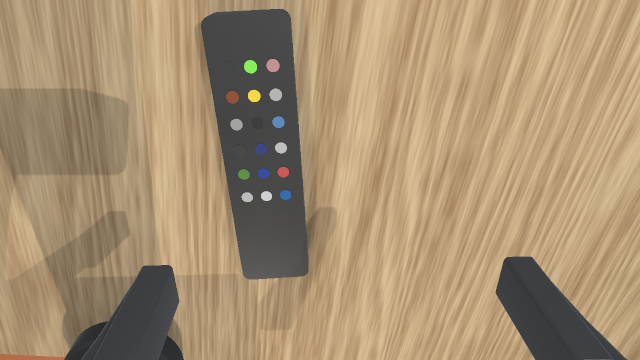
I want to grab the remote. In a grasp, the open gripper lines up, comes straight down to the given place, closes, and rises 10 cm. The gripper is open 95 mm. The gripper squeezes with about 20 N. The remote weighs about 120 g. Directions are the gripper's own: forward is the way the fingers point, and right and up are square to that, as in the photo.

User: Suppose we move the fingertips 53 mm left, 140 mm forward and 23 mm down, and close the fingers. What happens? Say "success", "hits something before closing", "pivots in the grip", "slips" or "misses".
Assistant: success

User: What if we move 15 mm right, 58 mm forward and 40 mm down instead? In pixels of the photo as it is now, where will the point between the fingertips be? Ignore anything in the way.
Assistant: [358, 261]

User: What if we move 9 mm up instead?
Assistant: [340, 255]
